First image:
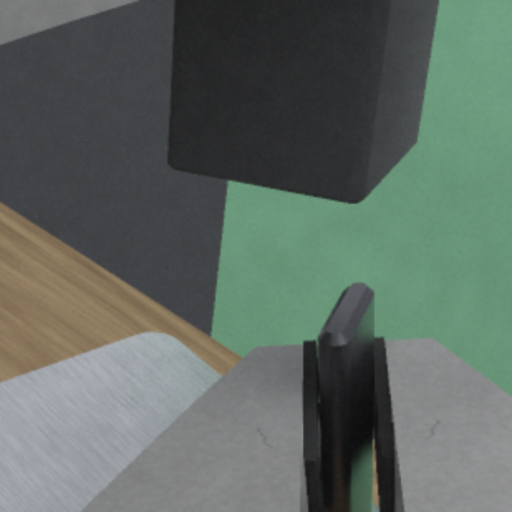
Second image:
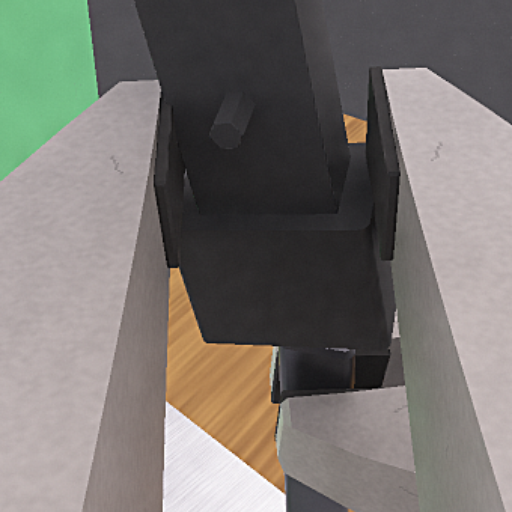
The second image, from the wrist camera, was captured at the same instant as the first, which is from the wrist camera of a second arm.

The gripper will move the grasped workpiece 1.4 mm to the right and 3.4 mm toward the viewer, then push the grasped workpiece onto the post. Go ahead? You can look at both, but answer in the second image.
No. That move goes the wrong way. Swing the grasped workpiece's tail end 9 deg to the right and 7 deg toward the viewer, pivoting on its leading end. Move the grasped workpiece 1.4 mm to the right and 3.4 mm away from the viewer. Then push it straight on.
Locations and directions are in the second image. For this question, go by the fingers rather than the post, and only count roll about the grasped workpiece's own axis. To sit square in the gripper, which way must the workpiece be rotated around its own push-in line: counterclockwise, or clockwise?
It must be rotated counterclockwise, by 13 degrees.
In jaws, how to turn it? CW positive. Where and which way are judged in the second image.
-13°
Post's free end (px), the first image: (347, 307)
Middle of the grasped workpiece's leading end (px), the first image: (303, 154)
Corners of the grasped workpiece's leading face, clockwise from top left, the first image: (162, 168), (259, 114), (418, 143), (360, 207)
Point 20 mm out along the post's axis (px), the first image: (345, 64)
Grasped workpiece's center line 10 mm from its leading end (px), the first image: (318, 17)
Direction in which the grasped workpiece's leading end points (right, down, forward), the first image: [-0.12, 0.87, 0.47]
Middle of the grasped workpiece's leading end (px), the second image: (304, 301)
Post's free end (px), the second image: (316, 341)
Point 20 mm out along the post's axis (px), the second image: (316, 236)
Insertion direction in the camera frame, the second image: [0.07, 0.74, 0.67]
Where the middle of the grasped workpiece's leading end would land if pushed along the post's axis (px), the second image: (305, 364)
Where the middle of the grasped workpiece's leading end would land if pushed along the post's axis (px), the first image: (308, 296)
